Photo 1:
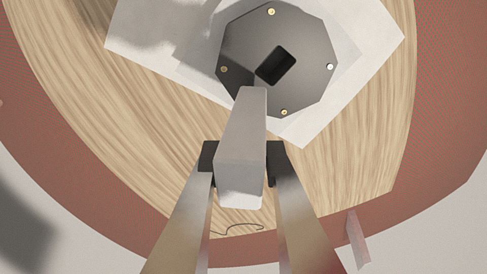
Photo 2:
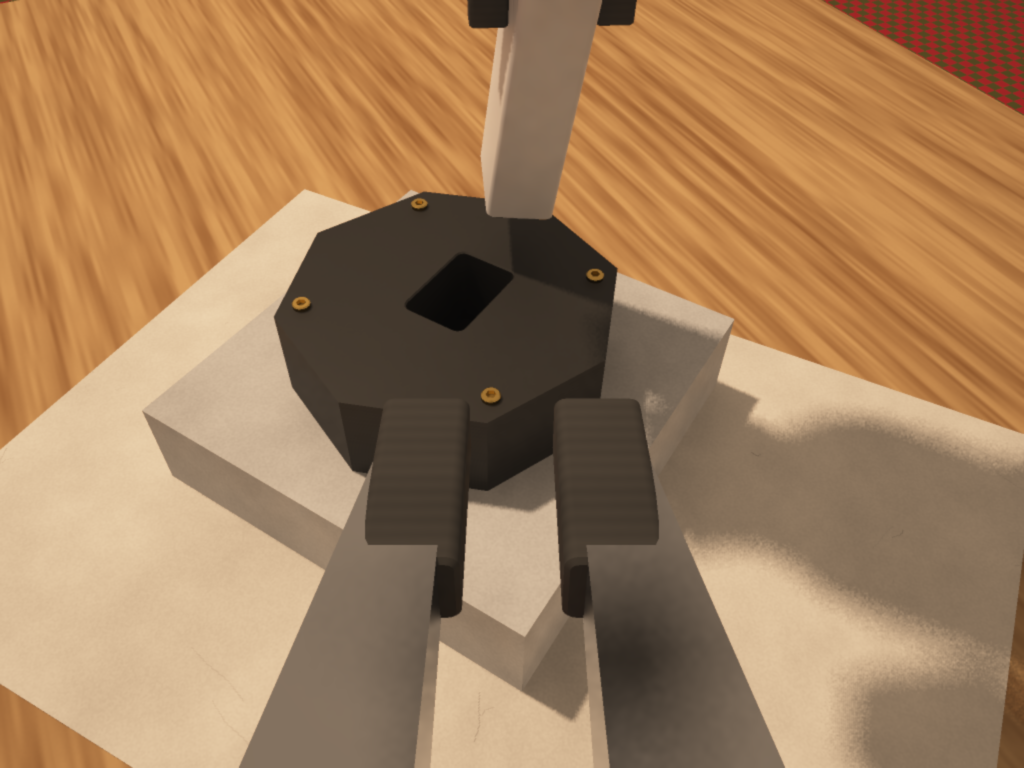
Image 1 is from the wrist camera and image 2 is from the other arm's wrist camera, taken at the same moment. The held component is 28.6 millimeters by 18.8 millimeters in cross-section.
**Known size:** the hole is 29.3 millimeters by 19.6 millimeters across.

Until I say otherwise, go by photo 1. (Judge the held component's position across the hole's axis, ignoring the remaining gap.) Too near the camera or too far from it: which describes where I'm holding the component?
Too far from it.
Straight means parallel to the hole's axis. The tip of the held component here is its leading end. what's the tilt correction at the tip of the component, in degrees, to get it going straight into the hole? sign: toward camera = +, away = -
+7°
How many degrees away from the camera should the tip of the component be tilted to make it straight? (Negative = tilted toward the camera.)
-7°
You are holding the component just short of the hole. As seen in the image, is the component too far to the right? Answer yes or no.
No
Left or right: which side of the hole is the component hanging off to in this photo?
left
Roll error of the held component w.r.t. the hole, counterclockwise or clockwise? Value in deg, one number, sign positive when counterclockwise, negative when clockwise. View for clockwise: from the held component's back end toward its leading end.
38
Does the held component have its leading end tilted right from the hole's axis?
yes
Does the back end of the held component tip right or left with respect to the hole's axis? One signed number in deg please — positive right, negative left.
-5
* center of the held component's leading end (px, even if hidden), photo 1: [252, 104]
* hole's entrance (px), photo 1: [275, 66]
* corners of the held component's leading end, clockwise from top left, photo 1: [241, 87], [264, 88], [262, 120], [241, 119]
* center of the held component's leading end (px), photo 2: [514, 187]
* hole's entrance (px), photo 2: [460, 289]
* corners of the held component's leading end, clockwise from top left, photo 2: [483, 157], [537, 160], [547, 219], [490, 216]
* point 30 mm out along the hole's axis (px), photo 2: [457, 202]
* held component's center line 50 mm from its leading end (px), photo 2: [543, 28]
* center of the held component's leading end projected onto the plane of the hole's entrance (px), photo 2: [514, 234]
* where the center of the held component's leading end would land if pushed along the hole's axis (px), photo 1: [251, 94]
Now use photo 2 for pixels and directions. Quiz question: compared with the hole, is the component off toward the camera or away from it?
Away from it
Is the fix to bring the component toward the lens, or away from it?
Toward the lens, 25 mm.
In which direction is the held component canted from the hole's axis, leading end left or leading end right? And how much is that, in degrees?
left, 7°
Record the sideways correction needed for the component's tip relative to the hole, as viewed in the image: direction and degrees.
Right, 7°
